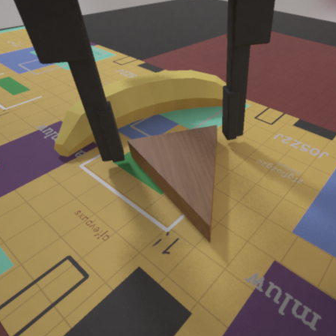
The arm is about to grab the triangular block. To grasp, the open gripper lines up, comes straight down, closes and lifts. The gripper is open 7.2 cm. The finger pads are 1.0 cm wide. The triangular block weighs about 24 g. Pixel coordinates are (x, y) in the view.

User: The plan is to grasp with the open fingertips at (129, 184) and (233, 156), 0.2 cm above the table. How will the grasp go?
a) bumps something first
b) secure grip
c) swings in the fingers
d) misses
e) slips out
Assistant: b
